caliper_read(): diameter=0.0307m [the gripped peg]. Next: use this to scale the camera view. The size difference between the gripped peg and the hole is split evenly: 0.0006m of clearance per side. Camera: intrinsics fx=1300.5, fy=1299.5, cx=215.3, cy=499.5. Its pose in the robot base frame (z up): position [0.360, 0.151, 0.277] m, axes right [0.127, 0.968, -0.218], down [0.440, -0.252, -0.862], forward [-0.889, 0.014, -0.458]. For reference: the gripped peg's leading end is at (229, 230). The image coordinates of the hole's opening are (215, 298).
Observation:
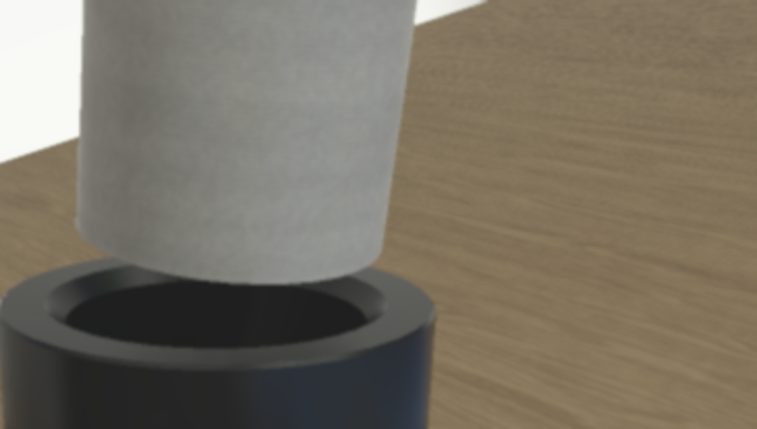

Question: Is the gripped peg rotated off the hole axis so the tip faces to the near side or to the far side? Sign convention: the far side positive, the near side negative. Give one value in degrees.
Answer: 5
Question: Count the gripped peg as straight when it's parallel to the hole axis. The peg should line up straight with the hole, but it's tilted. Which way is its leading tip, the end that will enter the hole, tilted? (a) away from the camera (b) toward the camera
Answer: a
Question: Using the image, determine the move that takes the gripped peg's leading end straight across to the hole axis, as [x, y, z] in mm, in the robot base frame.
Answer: [-3.4, -0.9, 0.1]
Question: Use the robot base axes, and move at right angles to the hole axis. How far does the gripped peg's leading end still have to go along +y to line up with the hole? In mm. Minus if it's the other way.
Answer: -0.9
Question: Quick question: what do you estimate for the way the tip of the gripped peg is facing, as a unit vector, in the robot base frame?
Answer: [-0.06, -0.29, -0.96]
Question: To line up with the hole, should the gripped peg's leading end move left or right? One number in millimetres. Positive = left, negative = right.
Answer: 1.4
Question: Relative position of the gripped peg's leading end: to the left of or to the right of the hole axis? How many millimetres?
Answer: 1.4 mm right
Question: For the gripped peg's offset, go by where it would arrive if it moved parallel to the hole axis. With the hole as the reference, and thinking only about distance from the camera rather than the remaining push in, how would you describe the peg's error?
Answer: Closer to the camera than the target
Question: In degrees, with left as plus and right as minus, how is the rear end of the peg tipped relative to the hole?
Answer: -5°
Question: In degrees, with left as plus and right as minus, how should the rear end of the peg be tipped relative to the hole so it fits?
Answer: +5°
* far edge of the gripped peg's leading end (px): (229, 189)
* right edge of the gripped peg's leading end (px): (380, 242)
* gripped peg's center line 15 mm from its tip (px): (242, 77)
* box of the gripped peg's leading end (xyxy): [76, 187, 381, 283]
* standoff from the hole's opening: 7.8 mm
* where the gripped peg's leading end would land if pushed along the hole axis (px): (228, 306)
